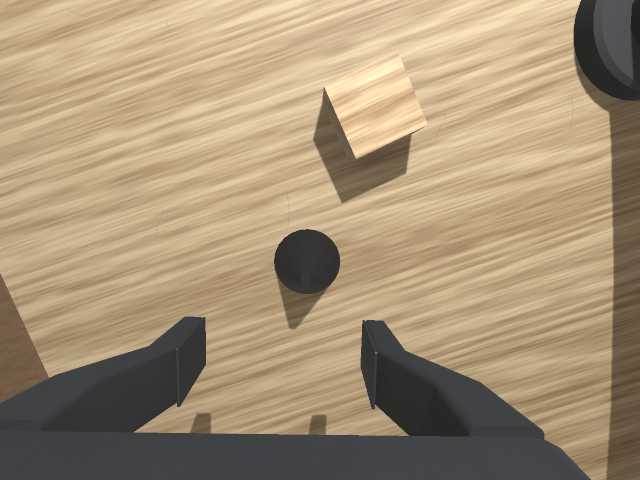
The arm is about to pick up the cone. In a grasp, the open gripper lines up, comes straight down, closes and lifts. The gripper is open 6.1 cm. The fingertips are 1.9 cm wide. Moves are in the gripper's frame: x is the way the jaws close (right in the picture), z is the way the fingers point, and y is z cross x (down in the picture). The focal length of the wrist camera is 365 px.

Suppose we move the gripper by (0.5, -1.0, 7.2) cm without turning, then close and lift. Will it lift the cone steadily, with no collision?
Yes

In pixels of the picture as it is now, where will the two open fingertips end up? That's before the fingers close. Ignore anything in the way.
(250, 274) and (354, 276)

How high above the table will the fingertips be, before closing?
4.0 cm

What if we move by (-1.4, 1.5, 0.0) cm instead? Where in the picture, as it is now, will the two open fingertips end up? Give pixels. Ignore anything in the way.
(170, 375) and (324, 378)

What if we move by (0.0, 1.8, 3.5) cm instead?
(227, 345) and (350, 348)

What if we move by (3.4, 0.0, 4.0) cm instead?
(296, 309) and (417, 312)

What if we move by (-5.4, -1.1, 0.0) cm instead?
(63, 311) and (223, 314)

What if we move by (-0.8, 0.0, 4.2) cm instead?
(215, 306) and (335, 308)

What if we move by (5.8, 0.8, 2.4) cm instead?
(347, 338) and (477, 340)

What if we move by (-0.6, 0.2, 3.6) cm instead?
(214, 314) and (339, 317)

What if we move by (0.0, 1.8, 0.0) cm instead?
(206, 384) and (359, 387)
